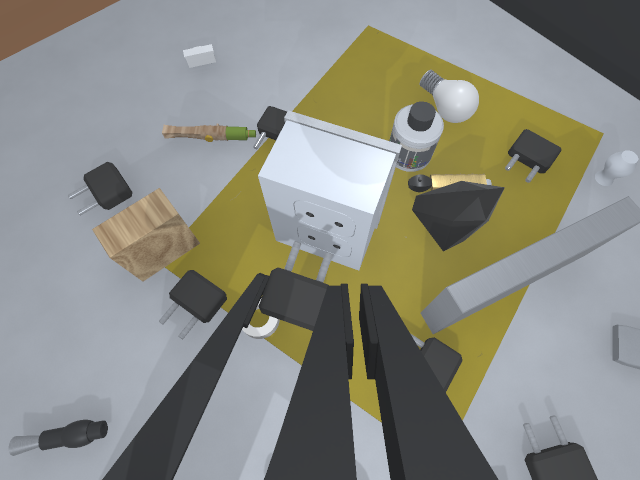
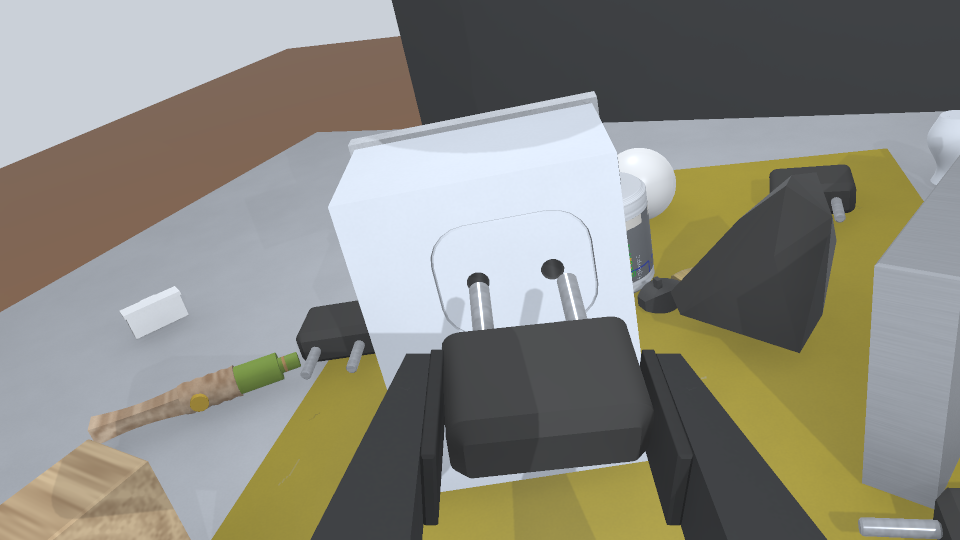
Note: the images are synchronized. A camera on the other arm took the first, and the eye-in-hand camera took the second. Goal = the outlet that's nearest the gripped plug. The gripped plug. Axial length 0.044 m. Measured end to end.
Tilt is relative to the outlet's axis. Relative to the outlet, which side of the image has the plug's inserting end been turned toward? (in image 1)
Left

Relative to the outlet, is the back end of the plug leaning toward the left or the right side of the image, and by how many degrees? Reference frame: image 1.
Toward the right side, 4 degrees

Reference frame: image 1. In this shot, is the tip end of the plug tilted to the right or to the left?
It's tilted to the left.

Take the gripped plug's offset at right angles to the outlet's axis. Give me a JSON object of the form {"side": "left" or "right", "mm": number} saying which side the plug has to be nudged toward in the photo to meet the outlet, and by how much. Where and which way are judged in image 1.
{"side": "left", "mm": 0.7}

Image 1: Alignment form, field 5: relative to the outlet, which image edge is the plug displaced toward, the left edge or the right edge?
Right edge

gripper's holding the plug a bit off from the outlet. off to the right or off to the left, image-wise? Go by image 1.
to the right

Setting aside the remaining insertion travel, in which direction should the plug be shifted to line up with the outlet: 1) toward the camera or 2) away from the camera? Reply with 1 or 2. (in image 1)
2

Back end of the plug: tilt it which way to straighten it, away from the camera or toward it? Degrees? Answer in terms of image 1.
Toward the camera, 12°

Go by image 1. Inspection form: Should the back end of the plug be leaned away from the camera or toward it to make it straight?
The back end should be leaned 12° toward the camera.
